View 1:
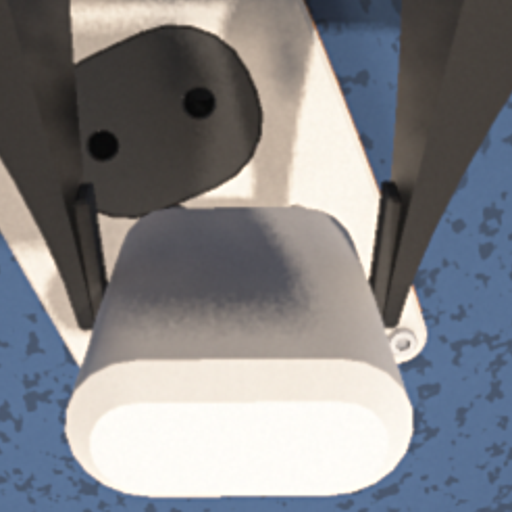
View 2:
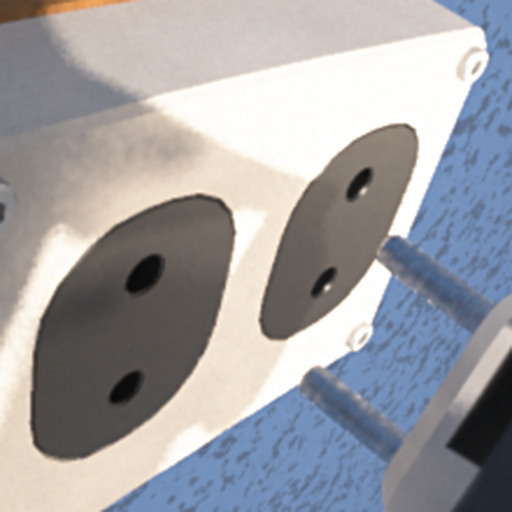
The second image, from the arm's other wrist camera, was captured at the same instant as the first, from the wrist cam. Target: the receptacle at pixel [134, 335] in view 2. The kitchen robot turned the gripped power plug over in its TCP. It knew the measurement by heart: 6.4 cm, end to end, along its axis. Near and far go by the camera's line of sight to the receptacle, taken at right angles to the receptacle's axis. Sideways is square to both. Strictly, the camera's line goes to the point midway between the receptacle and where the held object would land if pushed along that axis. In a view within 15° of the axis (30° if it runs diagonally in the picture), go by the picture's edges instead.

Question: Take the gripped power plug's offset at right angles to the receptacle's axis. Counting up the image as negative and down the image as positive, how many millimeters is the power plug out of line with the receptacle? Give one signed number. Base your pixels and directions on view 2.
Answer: -19 mm
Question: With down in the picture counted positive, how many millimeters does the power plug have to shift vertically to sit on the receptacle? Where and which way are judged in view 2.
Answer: 19 mm
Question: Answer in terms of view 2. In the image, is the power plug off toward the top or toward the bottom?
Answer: Top
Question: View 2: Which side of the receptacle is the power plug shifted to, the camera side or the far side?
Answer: The far side, 4 mm.
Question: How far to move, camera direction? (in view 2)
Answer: 4 mm toward the camera.
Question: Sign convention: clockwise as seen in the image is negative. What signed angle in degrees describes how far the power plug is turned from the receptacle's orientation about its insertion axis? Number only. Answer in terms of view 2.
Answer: -23
